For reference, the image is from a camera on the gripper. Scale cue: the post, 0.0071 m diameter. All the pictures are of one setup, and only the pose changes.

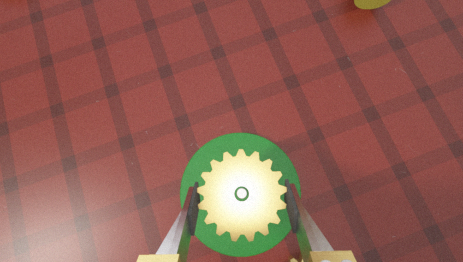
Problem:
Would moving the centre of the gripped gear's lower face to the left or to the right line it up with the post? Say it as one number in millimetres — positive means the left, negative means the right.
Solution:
0.0
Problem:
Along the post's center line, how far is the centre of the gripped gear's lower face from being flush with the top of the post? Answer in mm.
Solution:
Unclear when looking along the axis: roughly 1 to 20 mm. A side view would settle it.

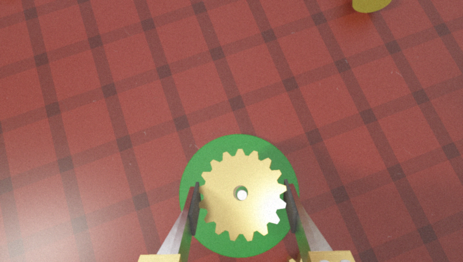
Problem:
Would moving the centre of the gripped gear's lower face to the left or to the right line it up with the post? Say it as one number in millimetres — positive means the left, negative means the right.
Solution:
-0.1
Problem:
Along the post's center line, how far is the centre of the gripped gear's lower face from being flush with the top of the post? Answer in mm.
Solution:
Unclear when looking along the axis: roughly 3 to 22 mm. A side view would settle it.

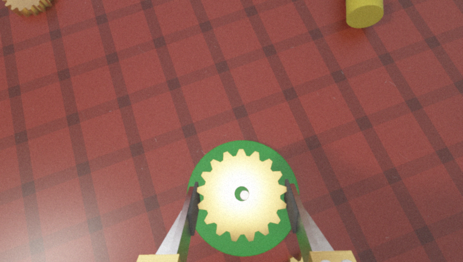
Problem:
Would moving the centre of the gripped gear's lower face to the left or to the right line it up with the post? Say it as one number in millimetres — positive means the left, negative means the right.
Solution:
-2.2
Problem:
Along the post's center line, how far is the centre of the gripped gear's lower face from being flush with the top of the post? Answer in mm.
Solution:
Unclear when looking along the axis: roughly 16 to 37 mm. A side view would settle it.

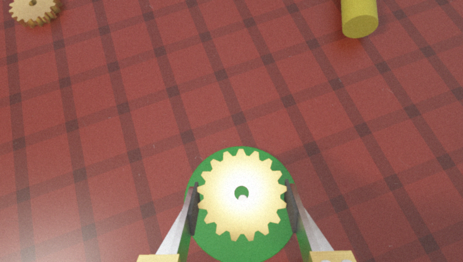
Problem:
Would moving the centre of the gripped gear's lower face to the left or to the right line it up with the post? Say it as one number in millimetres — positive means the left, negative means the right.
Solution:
-0.6
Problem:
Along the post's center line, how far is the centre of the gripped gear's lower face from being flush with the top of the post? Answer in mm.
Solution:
Unclear when looking along the axis: roughly 13 to 34 mm. A side view would settle it.

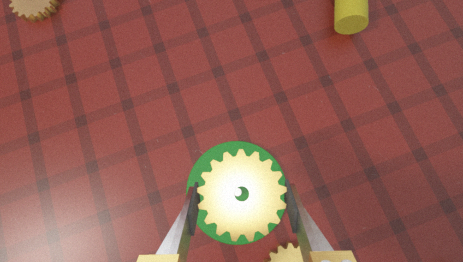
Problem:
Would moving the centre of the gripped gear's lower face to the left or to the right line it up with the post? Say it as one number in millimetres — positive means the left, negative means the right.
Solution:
3.5
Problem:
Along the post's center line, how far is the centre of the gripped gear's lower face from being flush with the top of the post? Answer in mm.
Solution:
Unclear when looking along the axis: roughly 39 to 62 mm. A side view would settle it.

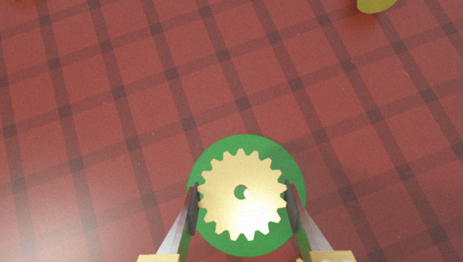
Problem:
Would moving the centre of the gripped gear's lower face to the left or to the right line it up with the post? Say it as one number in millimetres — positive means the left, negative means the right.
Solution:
-4.5
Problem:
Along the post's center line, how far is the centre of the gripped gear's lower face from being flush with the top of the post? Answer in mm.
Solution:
Unclear when looking along the axis: roughly 4 to 23 mm. A side view would settle it.

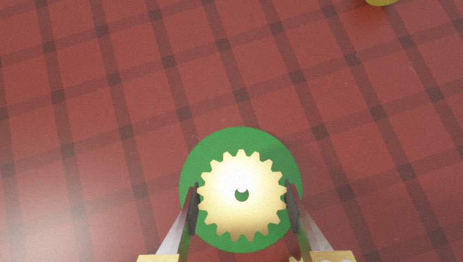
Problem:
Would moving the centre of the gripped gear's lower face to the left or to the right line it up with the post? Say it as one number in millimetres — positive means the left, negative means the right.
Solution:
-0.2
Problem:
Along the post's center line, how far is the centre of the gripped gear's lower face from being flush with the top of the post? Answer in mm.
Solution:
Unclear when looking along the axis: roughly 0 to 14 mm. A side view would settle it.

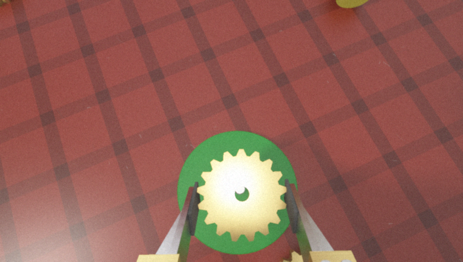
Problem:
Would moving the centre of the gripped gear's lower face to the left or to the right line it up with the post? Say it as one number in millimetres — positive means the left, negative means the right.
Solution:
0.8
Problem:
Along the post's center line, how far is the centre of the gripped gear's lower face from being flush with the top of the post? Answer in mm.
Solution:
Unclear when looking along the axis: roughly 1 to 20 mm. A side view would settle it.
